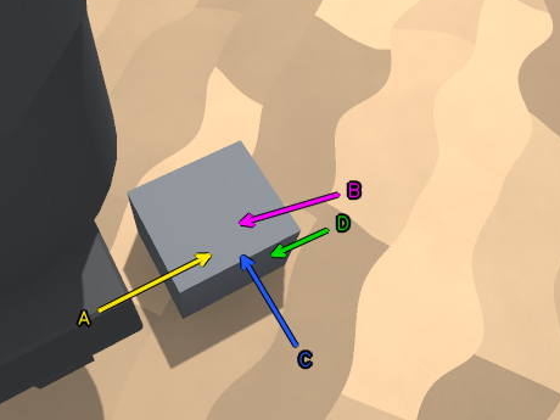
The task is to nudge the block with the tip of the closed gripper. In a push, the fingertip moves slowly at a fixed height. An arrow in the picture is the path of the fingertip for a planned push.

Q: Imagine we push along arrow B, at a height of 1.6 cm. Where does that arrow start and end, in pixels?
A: From (337, 194) to (241, 222)

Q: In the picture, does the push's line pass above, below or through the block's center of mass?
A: Through it

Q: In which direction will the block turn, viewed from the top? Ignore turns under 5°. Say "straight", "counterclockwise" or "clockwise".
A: straight
